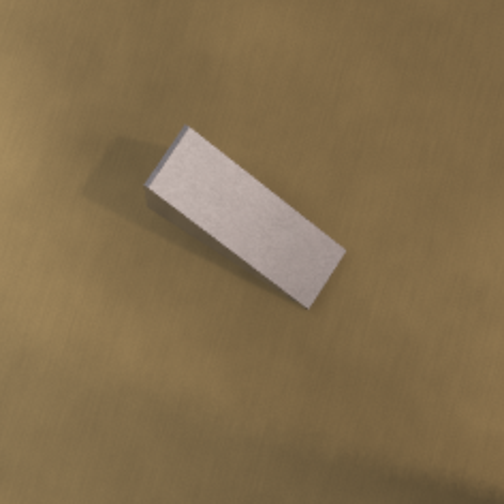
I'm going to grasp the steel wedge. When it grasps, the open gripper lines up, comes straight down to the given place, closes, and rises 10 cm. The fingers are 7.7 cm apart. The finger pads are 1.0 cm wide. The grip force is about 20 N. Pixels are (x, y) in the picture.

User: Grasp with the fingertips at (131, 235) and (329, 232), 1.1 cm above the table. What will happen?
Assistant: It slips out of the fingers as they lift.
